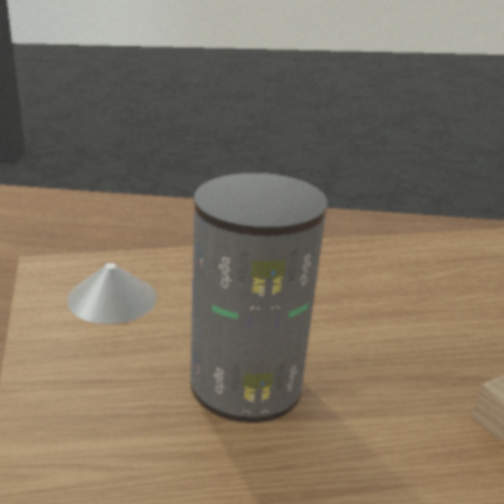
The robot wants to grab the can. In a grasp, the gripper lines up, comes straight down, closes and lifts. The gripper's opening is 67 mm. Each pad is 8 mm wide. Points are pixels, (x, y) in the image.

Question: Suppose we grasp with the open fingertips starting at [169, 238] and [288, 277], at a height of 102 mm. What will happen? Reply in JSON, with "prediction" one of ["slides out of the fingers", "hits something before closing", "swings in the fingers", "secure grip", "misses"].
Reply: {"prediction": "slides out of the fingers"}
